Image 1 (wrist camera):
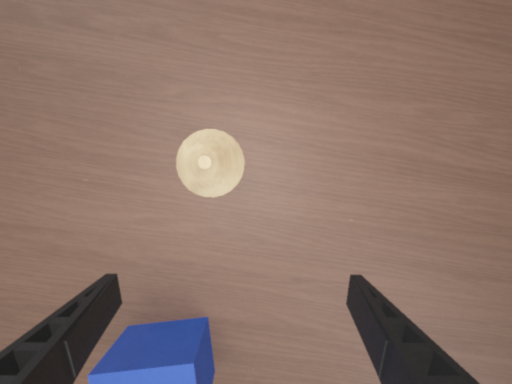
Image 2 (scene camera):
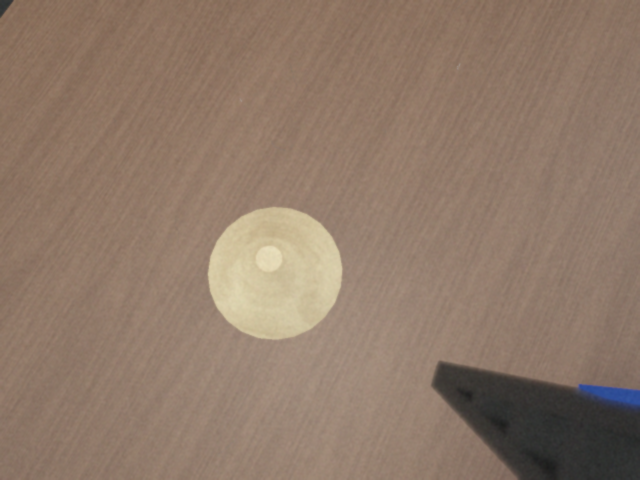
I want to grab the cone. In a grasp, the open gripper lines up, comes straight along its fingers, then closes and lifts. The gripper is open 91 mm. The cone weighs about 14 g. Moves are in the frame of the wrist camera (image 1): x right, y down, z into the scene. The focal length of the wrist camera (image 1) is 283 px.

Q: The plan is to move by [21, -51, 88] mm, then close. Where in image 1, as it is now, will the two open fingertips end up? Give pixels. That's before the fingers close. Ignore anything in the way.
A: [209, 174] and [337, 175]

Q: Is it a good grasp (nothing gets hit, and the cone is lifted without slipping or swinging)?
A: No.

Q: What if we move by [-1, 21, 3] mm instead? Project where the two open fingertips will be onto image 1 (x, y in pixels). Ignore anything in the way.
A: [121, 337] and [343, 337]

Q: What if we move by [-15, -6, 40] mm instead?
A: [127, 252] and [295, 253]

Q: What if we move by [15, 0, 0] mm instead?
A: [158, 288] and [386, 289]
